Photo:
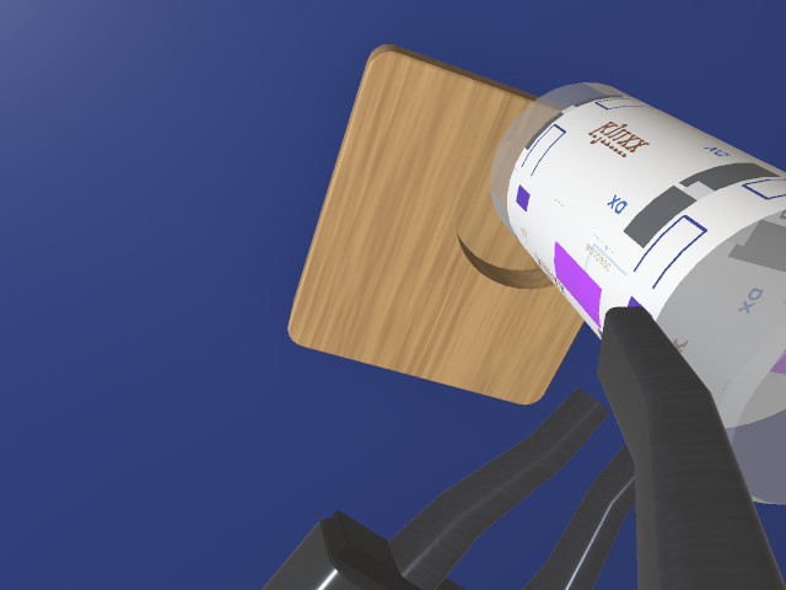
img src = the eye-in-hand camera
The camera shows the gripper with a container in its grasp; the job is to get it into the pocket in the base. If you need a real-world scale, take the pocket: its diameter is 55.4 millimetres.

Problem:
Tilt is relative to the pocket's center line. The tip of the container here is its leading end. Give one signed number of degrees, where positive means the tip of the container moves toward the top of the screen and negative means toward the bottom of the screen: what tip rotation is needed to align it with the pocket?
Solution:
-4

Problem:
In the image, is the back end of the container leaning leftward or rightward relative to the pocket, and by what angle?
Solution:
Rightward, 10°

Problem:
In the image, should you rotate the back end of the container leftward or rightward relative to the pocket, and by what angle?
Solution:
Leftward, 10°

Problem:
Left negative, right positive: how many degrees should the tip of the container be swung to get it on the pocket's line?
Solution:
10°

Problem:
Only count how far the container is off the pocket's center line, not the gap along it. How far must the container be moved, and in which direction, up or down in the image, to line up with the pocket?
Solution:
24.0 mm down

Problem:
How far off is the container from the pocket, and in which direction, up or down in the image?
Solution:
24.0 mm up
